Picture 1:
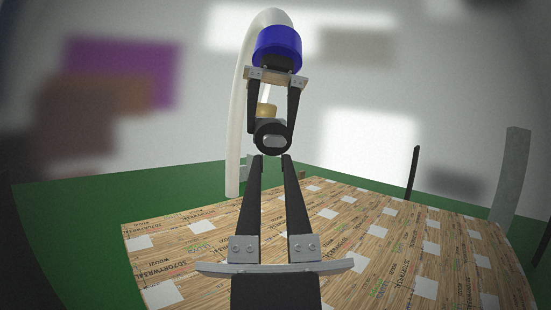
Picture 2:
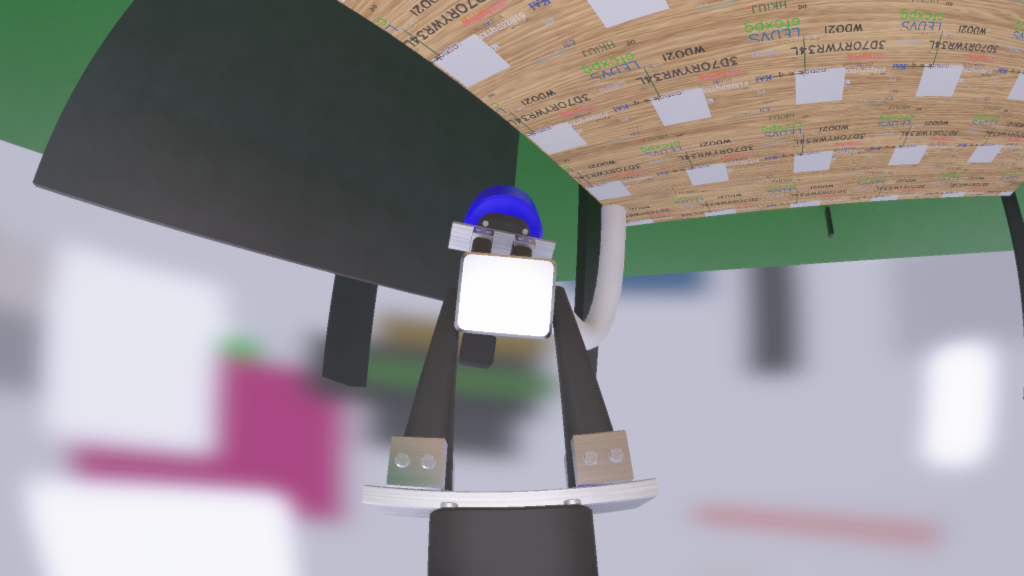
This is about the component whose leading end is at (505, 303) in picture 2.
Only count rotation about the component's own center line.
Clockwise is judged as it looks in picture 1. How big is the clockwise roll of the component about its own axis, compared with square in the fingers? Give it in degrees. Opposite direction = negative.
-6.2
